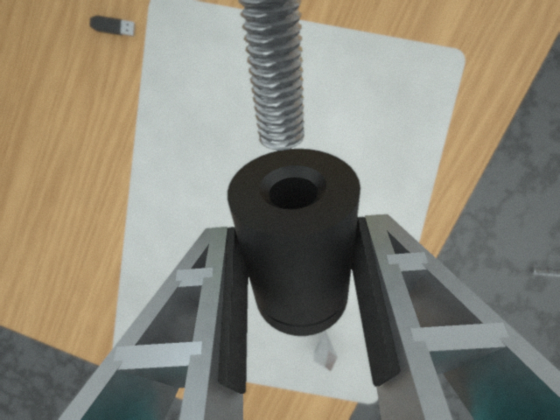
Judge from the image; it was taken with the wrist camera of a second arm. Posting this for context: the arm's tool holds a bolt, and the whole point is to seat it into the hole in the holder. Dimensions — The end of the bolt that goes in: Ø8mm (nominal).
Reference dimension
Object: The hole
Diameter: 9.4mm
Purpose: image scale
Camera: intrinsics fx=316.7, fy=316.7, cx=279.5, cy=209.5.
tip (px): (281, 137)
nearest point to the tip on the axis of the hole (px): (289, 141)
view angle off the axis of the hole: 50°
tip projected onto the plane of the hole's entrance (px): (286, 182)
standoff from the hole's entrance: 10 mm
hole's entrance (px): (292, 185)
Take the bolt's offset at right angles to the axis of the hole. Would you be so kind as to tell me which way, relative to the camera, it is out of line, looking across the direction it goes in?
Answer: Away from the camera
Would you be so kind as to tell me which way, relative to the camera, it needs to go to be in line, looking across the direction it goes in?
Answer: Toward the camera
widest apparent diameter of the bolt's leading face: 45 px
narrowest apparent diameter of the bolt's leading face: 25 px
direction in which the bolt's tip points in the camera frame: [0.08, 0.69, 0.72]
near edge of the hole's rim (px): (294, 202)
